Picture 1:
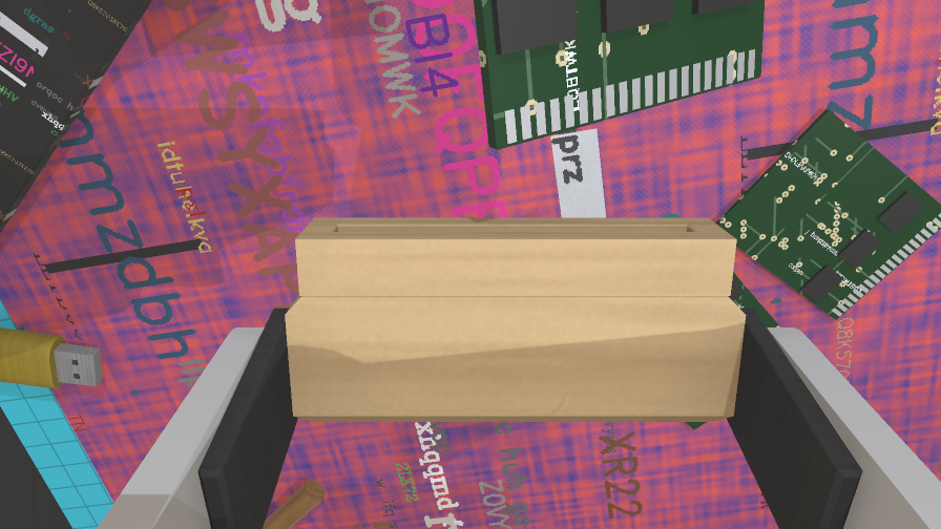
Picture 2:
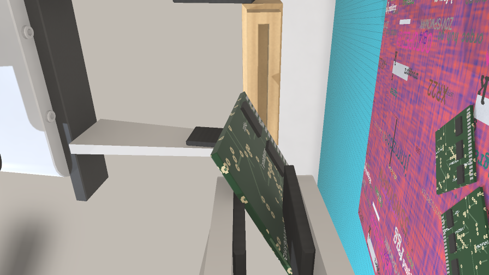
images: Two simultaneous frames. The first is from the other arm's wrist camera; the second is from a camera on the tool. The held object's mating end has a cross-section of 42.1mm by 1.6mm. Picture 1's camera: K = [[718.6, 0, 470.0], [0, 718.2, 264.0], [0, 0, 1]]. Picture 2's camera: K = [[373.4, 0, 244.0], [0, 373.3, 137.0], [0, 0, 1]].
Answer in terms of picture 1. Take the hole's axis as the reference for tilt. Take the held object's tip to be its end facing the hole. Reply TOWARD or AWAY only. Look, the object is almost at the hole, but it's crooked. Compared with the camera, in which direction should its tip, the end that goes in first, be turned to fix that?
TOWARD
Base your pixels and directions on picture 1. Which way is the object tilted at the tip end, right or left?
Right
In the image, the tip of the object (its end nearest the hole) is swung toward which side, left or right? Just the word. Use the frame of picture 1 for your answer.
right
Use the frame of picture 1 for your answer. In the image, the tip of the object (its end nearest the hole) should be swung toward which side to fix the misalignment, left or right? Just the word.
left
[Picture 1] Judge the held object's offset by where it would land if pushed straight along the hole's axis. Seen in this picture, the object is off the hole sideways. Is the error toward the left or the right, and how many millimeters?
Toward the right, 14 mm
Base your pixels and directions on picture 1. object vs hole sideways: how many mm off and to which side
14 mm, right
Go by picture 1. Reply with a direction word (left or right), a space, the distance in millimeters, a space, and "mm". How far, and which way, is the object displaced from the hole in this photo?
right 14 mm
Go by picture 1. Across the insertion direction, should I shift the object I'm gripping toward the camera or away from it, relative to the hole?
I should shift it toward the camera.
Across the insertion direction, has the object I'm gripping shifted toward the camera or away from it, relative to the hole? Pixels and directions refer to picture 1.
It has shifted away from the camera.
